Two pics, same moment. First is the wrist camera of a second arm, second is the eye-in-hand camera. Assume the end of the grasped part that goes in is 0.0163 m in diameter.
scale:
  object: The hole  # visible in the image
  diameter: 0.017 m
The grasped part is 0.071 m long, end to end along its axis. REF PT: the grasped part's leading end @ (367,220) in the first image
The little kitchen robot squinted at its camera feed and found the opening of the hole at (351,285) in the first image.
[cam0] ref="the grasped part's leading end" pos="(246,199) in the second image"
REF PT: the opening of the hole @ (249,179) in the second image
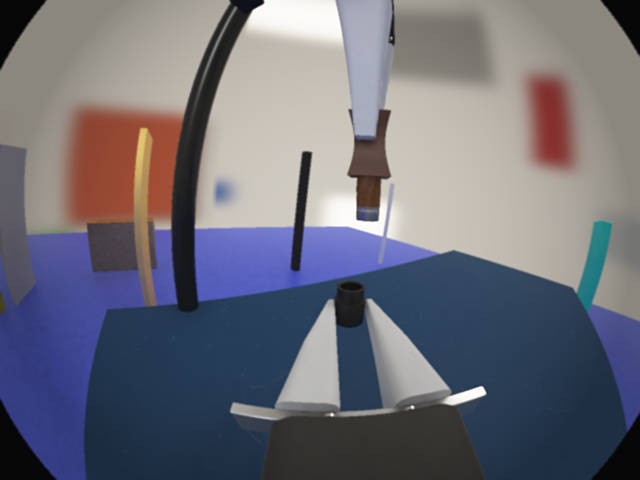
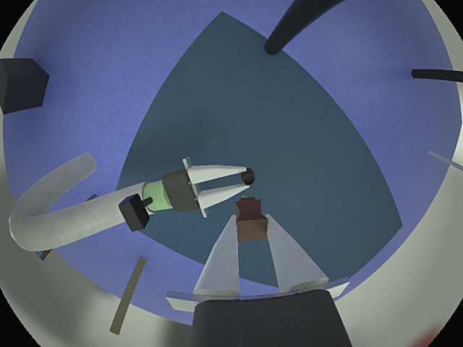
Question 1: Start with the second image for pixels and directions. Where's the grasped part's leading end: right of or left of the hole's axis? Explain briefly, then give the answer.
Tip at (246,199), hole at (249,179)
Gap along the axis ≈ 52.0 mm
Pushed straight in, it lands at (244,185)
Its miss has a component of 5.9 px left
Scale that way ≈ 0.6 px/mm
Offset = 5.9 / 0.6 = 9.8 mm
So: left
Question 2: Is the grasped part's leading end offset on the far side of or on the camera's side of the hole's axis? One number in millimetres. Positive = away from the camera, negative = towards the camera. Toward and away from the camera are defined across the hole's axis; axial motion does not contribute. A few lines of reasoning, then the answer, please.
The second image: tip at (246,199), hole at (249,179)
The first image: tip at (367,220), hole at (351,285)
Let g be the gap along the axis, d the offset away from the second image's camera, and s the offset to the right in the second image
s ≈ -9.8 mm
In the second image it looks 25.1 mm out along the axis: 0.36 g + 0.93 d + 0.05 s = 25.1
In the first image it looks 43.9 mm out along the axis: 0.91 g + 0.04 d + 0.4 s = 43.9
Solving: g = 52.2 mm, d = 7.3 mm
So: +7.3
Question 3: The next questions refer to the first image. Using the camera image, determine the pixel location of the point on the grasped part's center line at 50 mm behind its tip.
(369,146)
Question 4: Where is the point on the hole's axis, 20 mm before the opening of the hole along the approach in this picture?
(352,261)
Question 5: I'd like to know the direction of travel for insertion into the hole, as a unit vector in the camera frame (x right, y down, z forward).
[-0.02, 0.98, 0.20]
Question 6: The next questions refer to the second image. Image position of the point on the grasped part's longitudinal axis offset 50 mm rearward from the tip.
(250,219)
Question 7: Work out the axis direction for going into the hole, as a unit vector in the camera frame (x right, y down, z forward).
[-0.01, -0.28, 0.96]
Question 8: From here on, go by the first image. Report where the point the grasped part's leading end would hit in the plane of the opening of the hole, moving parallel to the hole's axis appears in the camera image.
(362,291)
